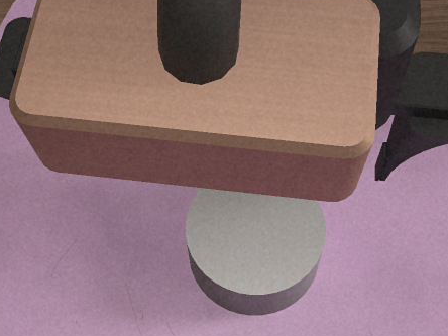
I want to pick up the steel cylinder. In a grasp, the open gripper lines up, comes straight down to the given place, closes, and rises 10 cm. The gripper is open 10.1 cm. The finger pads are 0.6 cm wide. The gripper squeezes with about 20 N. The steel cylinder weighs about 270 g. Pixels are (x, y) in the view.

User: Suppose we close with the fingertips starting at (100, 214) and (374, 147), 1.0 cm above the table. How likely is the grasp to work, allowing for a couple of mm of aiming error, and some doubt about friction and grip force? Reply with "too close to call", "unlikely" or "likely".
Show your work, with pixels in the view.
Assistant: Way in: clear.
The fingers overlap it by 1.2 cm from their tips.
They meet a corner or a slope.
That's too steep for friction to hold.
Answer: unlikely
